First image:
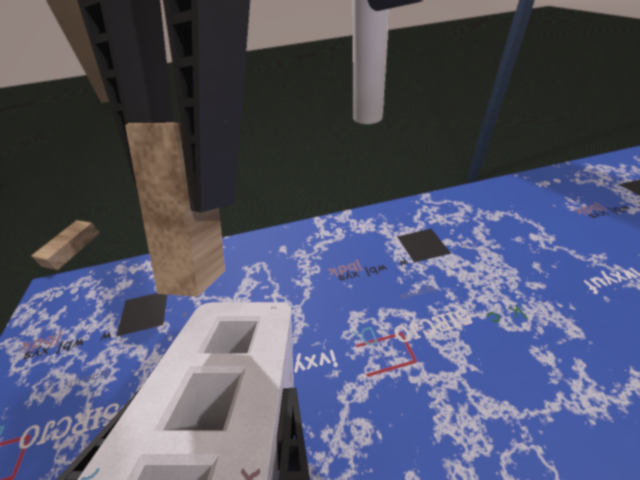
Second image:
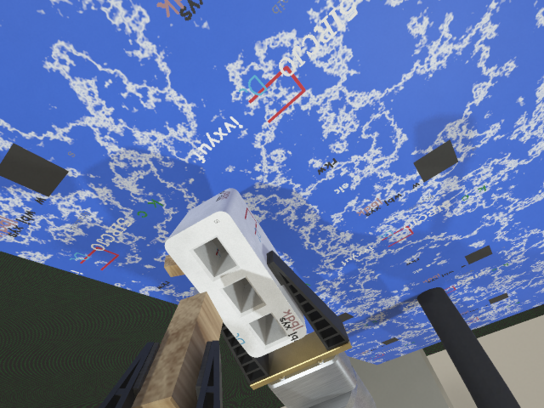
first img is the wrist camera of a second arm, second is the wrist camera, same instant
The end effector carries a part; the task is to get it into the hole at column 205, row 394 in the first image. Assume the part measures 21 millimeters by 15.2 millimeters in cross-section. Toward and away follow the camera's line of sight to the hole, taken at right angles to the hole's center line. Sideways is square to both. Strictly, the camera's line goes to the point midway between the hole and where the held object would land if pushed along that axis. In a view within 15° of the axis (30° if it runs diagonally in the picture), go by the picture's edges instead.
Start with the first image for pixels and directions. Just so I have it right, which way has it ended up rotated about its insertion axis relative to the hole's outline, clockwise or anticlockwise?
Clockwise

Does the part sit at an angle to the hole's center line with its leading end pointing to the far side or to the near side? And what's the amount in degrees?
0°

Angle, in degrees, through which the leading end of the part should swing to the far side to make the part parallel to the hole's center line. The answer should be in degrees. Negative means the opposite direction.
0
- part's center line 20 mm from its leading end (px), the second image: (192, 340)
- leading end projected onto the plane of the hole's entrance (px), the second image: (212, 277)
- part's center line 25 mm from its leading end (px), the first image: (184, 217)

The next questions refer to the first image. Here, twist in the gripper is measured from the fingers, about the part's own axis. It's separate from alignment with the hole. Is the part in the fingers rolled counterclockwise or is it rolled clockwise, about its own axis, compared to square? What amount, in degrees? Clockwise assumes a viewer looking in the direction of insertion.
20° counterclockwise

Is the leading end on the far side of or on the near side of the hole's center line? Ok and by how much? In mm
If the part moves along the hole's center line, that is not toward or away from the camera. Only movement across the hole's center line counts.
24.6 mm to the far side
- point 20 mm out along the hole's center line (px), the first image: (198, 343)
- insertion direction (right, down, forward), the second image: [-0.01, -0.33, 0.95]
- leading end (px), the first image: (194, 282)
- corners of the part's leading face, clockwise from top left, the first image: (160, 294), (190, 270), (223, 272), (197, 296)
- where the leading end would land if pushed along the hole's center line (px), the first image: (203, 349)
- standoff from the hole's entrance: 29.4 mm
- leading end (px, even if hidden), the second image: (202, 309)

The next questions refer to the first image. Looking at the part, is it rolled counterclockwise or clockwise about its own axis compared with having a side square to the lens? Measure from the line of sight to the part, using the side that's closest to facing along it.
clockwise

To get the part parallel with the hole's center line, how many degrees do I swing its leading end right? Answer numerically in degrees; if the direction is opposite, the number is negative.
0
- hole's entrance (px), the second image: (242, 297)
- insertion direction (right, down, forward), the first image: [0.00, 0.95, 0.32]
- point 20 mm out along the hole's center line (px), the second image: (240, 319)

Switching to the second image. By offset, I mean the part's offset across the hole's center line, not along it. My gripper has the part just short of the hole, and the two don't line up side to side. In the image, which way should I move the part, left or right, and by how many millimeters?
Right, 22.1 mm

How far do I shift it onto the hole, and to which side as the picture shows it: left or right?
22.1 mm to the right
